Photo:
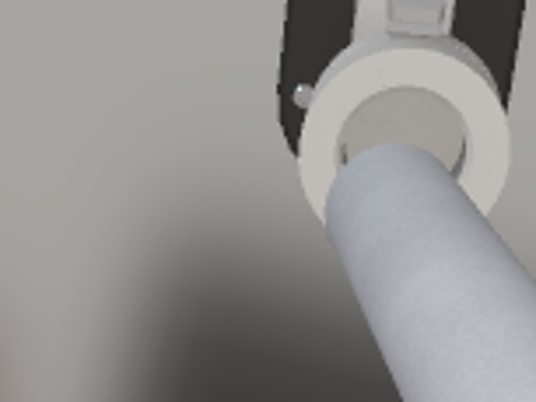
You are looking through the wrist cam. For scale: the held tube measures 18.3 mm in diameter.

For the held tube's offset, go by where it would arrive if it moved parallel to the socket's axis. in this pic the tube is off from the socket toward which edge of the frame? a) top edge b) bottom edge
b
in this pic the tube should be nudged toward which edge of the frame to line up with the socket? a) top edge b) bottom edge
a
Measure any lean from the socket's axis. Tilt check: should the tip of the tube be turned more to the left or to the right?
right
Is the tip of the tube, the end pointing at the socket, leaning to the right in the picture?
No
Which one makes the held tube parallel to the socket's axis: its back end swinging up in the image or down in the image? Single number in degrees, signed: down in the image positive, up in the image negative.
-1
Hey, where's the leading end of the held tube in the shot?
(390,208)
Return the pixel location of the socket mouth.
(403,155)
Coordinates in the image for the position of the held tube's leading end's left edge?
(324,208)
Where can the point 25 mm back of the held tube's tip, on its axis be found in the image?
(421,259)
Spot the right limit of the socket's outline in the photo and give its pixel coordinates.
(465,157)
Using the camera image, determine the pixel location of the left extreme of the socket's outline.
(341,152)
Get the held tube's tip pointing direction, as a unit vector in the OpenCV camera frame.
[0.01, -0.43, 0.90]
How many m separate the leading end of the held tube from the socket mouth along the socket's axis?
Hard to tell from nearly end-on: roughly 0.0170 to 0.0450 m. A look from the side would settle it.
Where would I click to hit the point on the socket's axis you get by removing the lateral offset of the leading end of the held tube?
(403,196)
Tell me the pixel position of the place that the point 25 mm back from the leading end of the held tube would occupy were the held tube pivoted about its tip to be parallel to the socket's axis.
(389,256)
